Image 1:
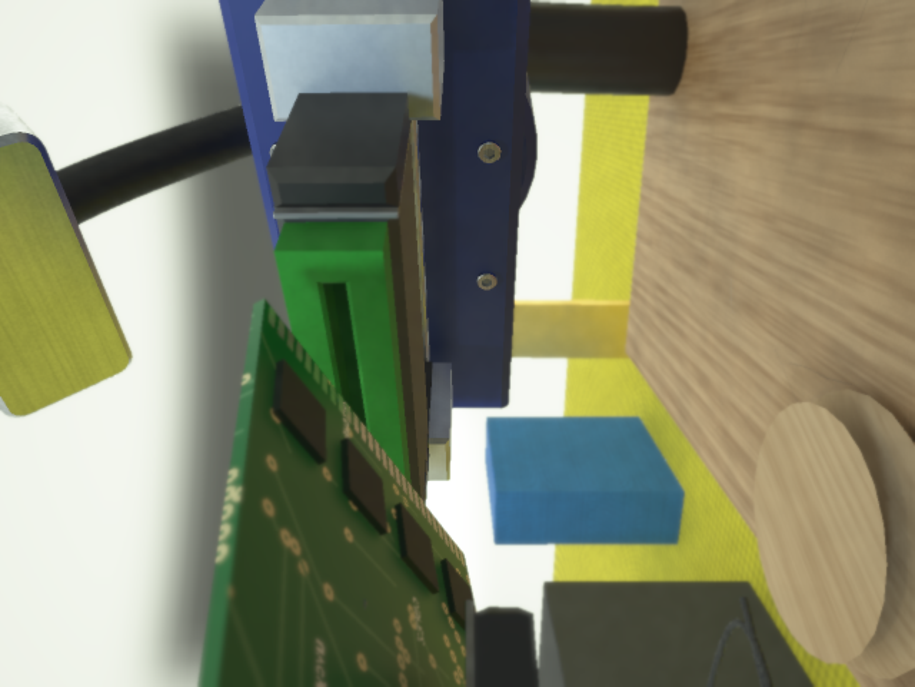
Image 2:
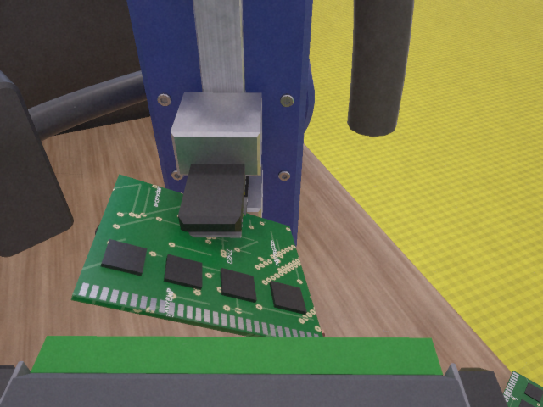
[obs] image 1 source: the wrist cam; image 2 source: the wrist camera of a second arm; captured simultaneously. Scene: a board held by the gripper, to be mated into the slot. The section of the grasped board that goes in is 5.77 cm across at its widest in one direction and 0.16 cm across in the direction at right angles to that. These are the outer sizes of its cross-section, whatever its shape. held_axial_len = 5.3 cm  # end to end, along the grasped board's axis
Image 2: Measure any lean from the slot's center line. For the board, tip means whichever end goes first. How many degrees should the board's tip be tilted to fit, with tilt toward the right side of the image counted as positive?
-6°

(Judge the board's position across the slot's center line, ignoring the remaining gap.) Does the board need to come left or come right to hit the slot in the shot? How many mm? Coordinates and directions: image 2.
Right, 7 mm

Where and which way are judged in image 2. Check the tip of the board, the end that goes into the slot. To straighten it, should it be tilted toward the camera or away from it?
Away from it

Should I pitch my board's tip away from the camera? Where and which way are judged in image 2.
Yes.

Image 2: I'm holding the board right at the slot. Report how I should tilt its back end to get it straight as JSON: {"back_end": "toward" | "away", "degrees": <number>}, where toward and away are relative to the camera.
{"back_end": "toward", "degrees": 11}

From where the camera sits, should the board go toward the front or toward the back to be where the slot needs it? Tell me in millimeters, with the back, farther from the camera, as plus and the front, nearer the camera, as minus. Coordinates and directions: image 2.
-5 mm

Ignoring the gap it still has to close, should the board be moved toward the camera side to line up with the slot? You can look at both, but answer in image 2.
Yes
